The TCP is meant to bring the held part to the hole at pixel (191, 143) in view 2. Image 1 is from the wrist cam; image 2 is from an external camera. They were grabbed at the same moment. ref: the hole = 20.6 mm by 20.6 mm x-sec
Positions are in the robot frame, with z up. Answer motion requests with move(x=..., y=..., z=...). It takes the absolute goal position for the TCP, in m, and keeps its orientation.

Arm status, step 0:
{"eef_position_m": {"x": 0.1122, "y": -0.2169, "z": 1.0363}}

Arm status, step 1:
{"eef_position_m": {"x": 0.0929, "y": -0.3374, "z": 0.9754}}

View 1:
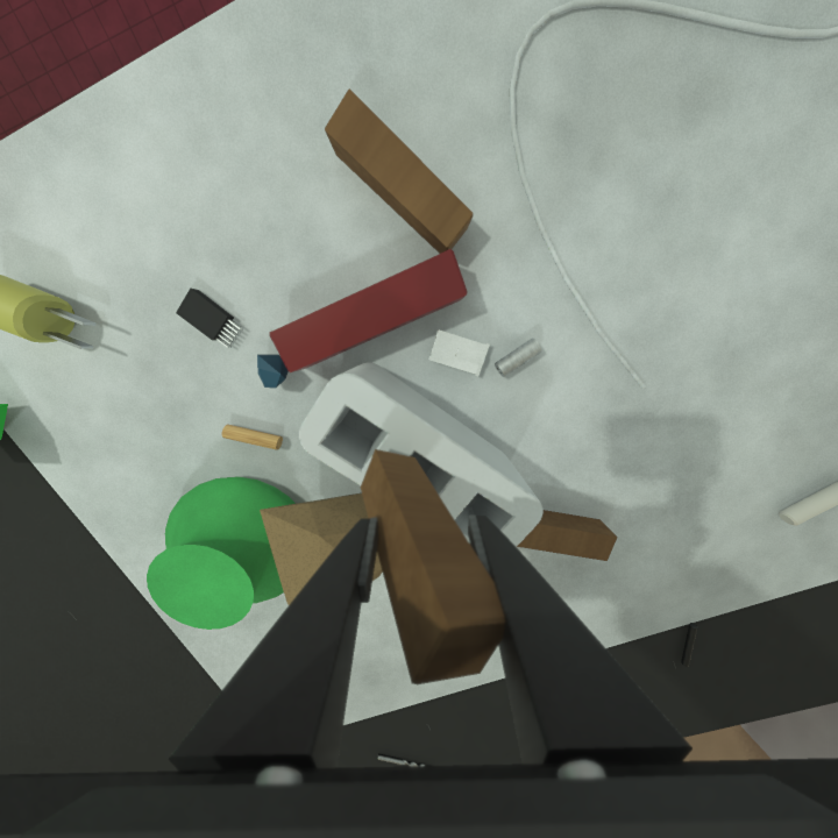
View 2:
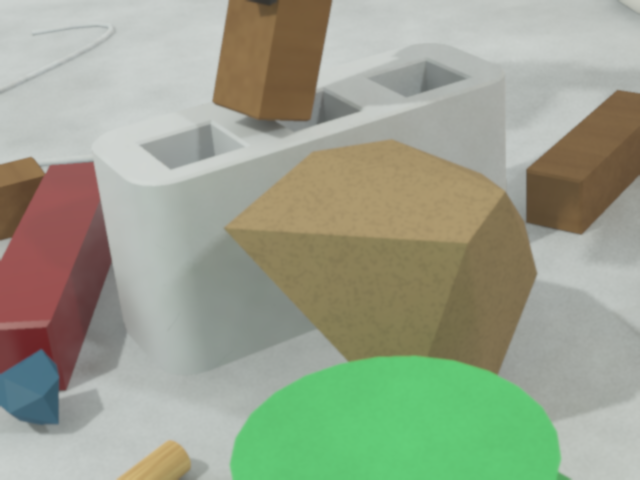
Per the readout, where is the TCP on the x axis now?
0.0929
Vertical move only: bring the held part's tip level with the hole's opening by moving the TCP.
move(x=0.0929, y=-0.3374, z=0.9717)
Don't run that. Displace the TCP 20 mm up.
move(x=0.0929, y=-0.3374, z=0.9954)
